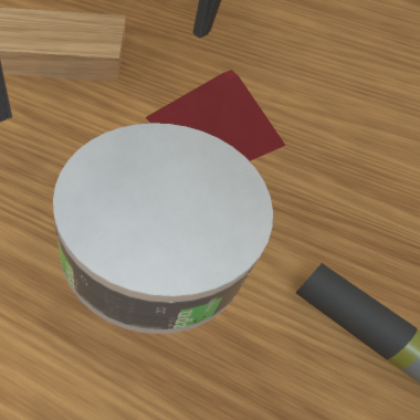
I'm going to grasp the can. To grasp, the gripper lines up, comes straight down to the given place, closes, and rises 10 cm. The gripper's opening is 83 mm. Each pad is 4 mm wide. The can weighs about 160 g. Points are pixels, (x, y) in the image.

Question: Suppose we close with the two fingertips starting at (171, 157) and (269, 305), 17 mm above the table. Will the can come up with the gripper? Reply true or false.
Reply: false
